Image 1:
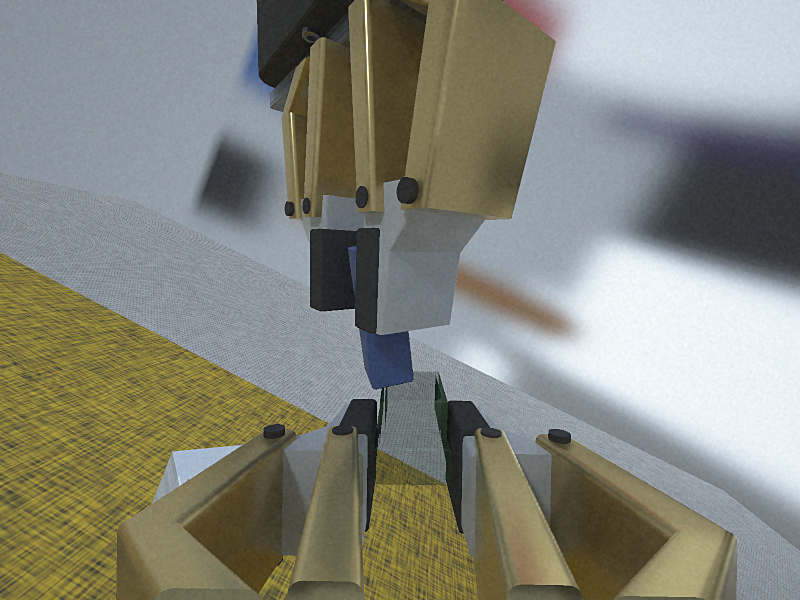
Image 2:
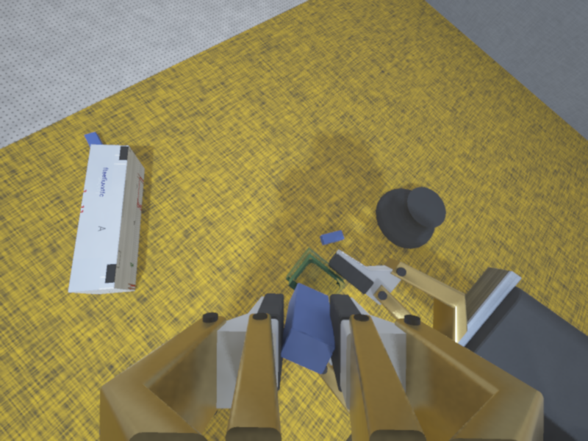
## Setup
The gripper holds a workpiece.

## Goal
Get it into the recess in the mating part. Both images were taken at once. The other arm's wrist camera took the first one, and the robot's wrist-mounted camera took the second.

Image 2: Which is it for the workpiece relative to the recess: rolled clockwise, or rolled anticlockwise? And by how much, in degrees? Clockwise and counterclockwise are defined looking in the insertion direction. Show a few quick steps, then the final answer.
Across its tip, its midline runs from (294, 293) to (323, 305)
Matched to the recess, that would run from (296, 289) to (321, 308)
So it's rolled about 14° anticlockwise
=> Anticlockwise, 14°
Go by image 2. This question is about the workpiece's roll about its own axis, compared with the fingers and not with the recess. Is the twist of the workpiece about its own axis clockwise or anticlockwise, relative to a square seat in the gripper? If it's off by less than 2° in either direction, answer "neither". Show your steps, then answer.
Across its tip, its midline runs from (294, 293) to (323, 305)
Square in the fingers, that would run from (292, 298) to (324, 299)
So it's rolled about 23° clockwise
=> Clockwise
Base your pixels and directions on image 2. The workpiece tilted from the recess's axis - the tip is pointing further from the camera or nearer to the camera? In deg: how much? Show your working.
If it were straight, the workpiece would be seen about 19° from end-on
It's seen about 26° from end-on
Its rear end leans 26 - 19 = 7° further from the camera, so its tip points nearer to the camera
=> Nearer, 7°
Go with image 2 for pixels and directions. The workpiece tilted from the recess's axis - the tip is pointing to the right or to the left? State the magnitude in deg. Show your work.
Tip at (308, 299)
30 mm back along its center line: (307, 336)
If it were straight, that would be at (310, 326)
The difference has a component of 4.8 px to the left
At about 2.68 px/mm, that's 4.8 / 2.68 = 1.8 mm
Its rear end leans asin(1.8 / 30) = 3° that way, so its tip points to the right
=> Right, 3°
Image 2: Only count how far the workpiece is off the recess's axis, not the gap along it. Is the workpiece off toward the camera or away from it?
away
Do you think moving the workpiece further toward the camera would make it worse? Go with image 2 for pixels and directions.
No
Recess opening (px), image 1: (412, 385)
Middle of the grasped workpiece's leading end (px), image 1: (388, 374)
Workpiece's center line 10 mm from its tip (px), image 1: (384, 343)
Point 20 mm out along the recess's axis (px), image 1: (414, 320)
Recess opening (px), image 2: (317, 285)
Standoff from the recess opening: 3.2 mm
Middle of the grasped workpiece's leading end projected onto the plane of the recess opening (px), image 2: (308, 297)
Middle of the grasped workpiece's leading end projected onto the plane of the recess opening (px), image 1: (387, 385)
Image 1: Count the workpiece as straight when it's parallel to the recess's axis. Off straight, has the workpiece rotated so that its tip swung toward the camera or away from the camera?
Away from the camera
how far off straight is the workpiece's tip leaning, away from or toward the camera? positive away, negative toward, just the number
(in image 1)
+3°
